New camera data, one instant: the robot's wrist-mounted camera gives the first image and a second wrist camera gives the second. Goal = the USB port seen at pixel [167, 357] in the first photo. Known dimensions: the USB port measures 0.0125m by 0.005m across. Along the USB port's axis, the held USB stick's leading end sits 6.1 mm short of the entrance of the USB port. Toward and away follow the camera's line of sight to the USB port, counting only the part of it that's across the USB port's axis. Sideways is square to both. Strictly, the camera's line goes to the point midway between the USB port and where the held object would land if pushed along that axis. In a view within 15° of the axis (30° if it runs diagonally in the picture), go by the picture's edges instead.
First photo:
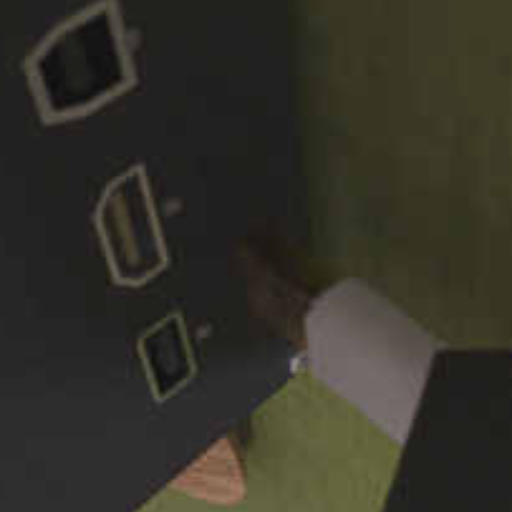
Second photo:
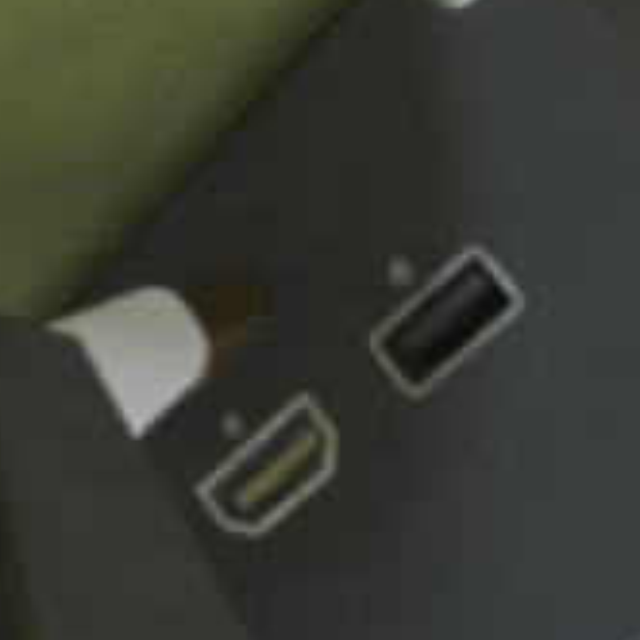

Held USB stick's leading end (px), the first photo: [258, 266]
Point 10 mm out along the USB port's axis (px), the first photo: [224, 405]
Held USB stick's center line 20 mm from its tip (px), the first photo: [385, 365]
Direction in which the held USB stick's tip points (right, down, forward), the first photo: [-0.77, -0.54, 0.35]
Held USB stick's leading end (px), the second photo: [227, 326]
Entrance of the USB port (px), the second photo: [444, 322]
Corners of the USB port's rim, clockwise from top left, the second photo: [375, 342], [476, 251], [517, 302], [413, 391]
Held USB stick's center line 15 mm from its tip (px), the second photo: [117, 374]
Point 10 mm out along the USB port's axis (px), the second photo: [380, 354]
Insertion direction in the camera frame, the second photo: [0.65, -0.18, 0.74]
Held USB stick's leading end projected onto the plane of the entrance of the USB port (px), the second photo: [267, 309]
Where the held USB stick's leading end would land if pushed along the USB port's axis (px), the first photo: [221, 238]

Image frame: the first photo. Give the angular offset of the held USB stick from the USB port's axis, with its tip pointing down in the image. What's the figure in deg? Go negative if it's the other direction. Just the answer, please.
-1

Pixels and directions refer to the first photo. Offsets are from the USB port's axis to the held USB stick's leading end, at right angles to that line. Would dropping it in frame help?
Yes

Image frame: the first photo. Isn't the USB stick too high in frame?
Yes

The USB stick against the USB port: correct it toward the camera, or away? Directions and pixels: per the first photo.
away

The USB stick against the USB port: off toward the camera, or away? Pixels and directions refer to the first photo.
toward the camera

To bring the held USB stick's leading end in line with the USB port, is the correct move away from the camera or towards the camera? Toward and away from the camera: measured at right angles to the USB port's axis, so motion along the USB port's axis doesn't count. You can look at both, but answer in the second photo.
Towards

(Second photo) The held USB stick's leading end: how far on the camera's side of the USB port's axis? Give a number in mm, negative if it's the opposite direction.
-15.1

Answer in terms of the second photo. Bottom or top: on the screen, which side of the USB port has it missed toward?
top

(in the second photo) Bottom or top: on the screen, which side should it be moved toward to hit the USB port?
bottom
